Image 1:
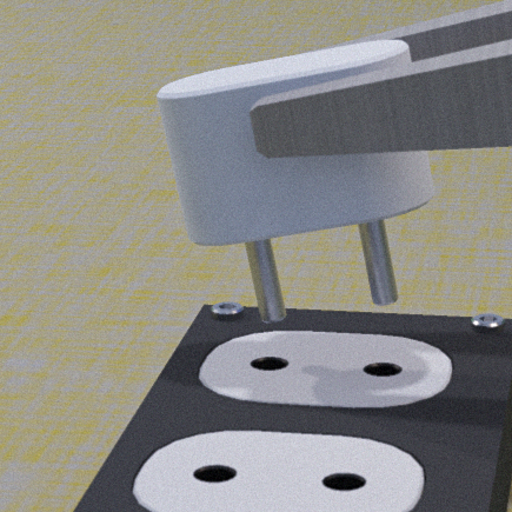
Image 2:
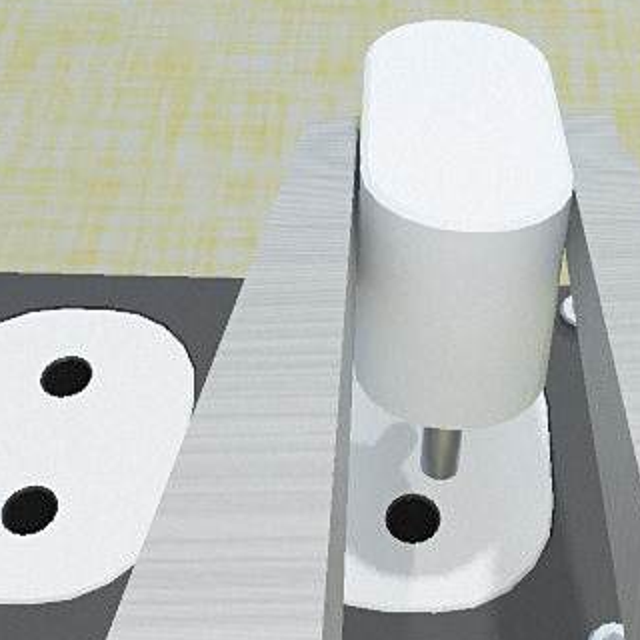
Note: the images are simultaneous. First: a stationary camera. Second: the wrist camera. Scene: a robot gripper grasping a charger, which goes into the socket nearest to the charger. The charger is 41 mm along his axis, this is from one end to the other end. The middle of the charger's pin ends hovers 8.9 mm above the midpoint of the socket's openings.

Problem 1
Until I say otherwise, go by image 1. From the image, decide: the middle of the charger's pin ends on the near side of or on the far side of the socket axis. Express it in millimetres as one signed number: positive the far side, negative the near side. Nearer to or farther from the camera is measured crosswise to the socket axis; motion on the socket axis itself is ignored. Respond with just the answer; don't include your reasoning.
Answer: 2.4

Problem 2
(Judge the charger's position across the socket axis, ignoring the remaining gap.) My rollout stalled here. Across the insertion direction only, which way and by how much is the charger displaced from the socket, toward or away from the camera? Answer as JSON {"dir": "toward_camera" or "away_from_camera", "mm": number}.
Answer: {"dir": "away_from_camera", "mm": 2.4}

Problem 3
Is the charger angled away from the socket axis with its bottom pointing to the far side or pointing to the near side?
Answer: Near side

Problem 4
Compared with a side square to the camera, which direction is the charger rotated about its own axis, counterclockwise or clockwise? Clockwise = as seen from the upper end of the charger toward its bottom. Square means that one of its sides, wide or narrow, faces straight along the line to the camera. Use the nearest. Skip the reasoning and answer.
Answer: Clockwise

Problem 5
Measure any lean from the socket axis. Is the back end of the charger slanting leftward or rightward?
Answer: It slants leftward.

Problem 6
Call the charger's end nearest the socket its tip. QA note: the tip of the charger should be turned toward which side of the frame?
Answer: Left
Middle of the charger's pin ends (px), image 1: (329, 311)
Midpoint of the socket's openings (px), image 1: (325, 366)
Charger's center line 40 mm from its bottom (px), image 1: (281, 72)
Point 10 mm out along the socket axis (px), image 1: (325, 309)
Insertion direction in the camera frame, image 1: [0.01, 0.91, 0.41]
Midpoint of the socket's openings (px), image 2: (414, 448)
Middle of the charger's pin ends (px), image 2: (436, 408)
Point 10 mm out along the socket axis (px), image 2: (415, 399)
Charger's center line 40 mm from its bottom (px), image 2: (461, 116)
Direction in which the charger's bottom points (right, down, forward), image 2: [-0.07, 0.86, 0.51]
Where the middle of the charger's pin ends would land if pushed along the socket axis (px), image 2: (434, 450)
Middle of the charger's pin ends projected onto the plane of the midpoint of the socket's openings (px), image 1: (330, 361)

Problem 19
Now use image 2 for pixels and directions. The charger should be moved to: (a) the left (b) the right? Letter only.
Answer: a
